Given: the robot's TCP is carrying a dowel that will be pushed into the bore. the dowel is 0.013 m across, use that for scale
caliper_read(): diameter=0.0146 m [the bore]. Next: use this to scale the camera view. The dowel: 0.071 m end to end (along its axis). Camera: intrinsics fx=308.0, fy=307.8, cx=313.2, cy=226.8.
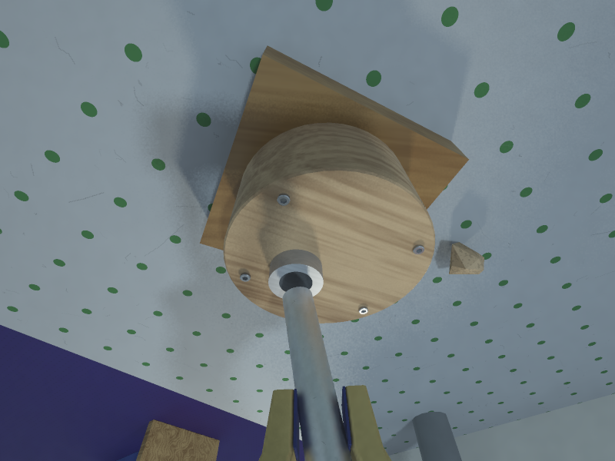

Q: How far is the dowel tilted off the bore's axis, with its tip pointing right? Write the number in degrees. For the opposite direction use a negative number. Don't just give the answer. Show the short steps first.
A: Tip at [297, 294]
50 mm back along its center line: [320, 418]
If it were straight, that would be at [296, 422]
The difference has a component of 24.2 px right
At about 3.22 px/mm, that's 24.2 / 3.22 = 7.5 mm
Its back end leans asin(7.5 / 50) = 9° that way, so its tip points left
Final answer: -9

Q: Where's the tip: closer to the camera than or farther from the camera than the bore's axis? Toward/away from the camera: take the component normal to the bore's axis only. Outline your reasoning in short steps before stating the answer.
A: Tip at [297, 294], bore at [295, 283]
Gap along the axis ≈ 2.9 mm
Pushed straight in, it lands at [297, 289]
Its miss has a component of 6.4 px farther from the camera
Scale that way ≈ 1.51 px/mm
Offset = 6.4 / 1.51 = 4.2 mm
Final answer: farther

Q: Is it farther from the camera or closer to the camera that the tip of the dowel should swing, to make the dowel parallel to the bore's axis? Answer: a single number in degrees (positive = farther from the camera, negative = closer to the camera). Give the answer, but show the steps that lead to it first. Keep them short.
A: If it were straight, the dowel would be seen about 51° from end-on
It's seen about 50° from end-on
Its back end leans 51 - 50 = 1° closer to the camera, so its tip points farther from the camera
Final answer: -1

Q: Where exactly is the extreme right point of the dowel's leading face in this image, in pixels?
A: [308, 293]

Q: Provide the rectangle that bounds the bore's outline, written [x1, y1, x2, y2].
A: [279, 271, 312, 294]

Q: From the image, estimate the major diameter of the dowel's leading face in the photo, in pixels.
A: 24 px

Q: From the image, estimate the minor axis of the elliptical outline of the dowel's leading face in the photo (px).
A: 15 px

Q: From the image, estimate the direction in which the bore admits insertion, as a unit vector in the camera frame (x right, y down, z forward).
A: [-0.04, -0.62, 0.78]

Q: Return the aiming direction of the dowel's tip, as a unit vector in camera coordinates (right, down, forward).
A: [-0.19, -0.60, 0.78]
